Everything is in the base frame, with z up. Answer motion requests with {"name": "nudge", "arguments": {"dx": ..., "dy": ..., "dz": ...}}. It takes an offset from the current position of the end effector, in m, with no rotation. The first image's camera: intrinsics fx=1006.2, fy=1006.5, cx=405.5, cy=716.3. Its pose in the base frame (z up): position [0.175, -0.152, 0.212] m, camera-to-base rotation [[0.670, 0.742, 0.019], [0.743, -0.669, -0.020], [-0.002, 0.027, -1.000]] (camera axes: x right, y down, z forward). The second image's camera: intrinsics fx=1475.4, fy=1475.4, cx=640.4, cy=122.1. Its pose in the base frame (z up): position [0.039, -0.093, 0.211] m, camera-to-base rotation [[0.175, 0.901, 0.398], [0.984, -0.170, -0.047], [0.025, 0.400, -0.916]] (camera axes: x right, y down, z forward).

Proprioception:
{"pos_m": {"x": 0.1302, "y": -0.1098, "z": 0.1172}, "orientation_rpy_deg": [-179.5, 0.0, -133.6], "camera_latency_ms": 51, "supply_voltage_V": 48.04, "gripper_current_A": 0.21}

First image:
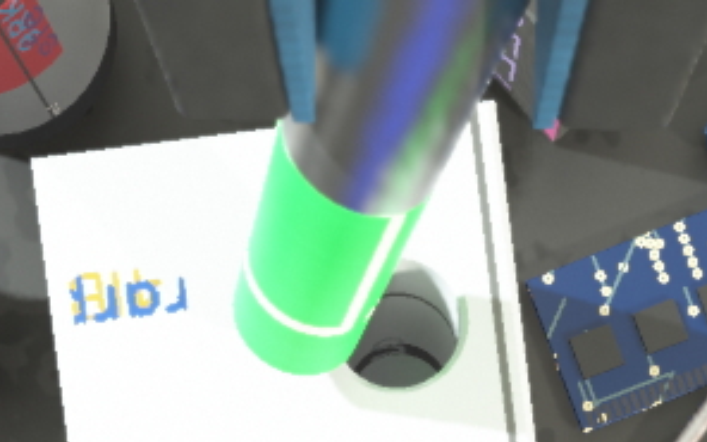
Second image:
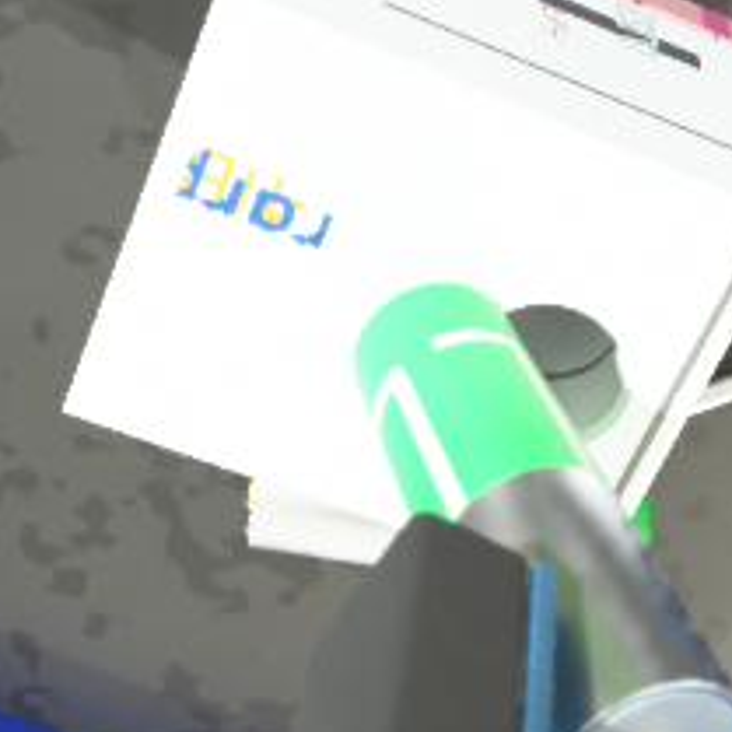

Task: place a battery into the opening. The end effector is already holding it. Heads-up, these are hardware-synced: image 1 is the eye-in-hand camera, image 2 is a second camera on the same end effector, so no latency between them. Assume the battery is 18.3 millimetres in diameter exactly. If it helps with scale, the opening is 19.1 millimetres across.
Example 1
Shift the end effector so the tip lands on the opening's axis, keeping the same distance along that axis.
{"name": "nudge", "arguments": {"dx": 0.0087, "dy": 0.0113, "dz": 0.0000}}
